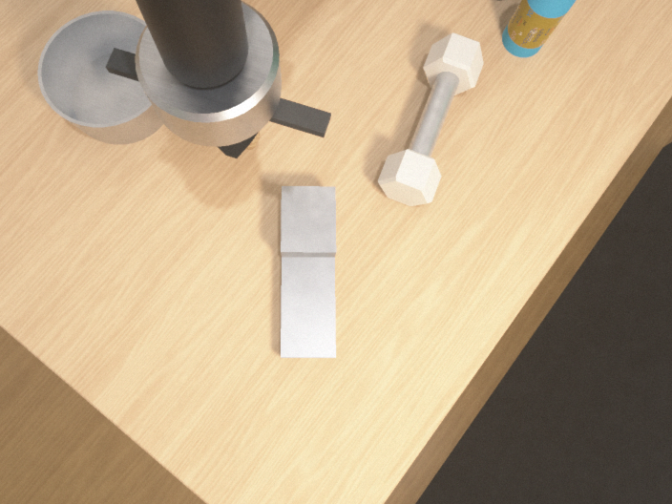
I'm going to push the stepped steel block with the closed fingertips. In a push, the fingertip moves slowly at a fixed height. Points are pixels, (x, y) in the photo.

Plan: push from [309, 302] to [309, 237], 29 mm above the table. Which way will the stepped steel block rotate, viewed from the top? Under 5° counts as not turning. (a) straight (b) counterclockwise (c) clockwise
a
